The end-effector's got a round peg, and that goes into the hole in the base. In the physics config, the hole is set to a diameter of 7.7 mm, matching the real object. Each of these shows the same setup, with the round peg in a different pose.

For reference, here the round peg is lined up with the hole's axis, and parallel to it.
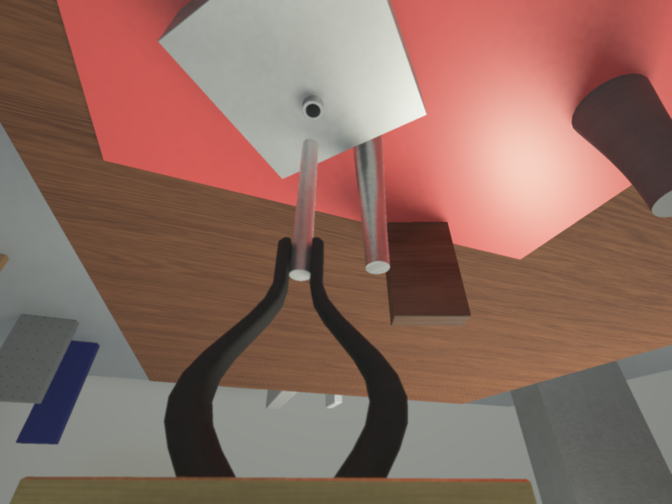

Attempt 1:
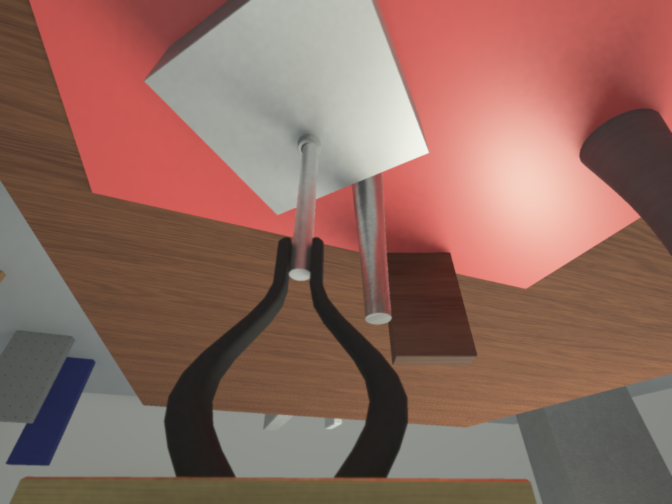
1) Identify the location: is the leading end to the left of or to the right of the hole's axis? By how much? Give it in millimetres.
1 mm right
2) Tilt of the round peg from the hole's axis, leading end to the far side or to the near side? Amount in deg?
0.0°
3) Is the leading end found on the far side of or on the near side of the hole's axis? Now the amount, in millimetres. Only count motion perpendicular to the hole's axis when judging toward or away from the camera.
3 mm to the near side
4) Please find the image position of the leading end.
(310, 149)
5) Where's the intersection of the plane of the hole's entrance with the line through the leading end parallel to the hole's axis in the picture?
(311, 144)
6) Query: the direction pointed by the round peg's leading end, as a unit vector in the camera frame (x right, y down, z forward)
[0.00, -0.80, 0.60]

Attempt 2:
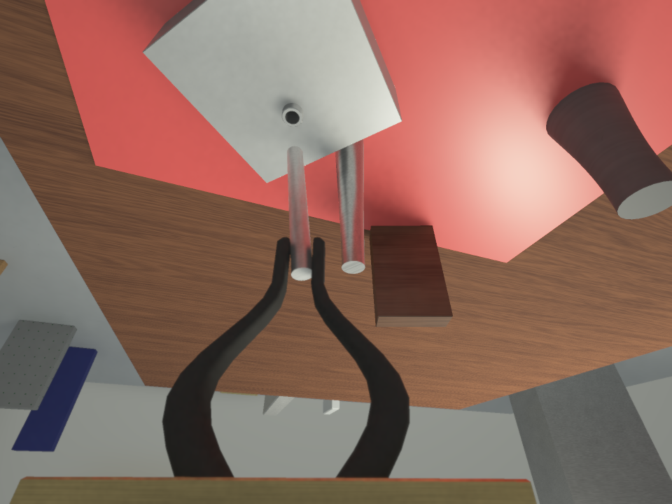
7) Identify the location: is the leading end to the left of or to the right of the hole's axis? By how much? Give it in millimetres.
4 mm right
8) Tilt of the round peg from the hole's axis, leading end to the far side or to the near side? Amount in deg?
4.1° to the far side
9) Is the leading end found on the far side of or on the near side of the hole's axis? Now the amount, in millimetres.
3 mm to the near side
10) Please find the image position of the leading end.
(294, 153)
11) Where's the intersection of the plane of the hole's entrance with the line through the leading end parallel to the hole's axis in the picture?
(299, 113)
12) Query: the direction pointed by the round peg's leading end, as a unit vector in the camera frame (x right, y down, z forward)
[-0.12, -0.78, 0.62]
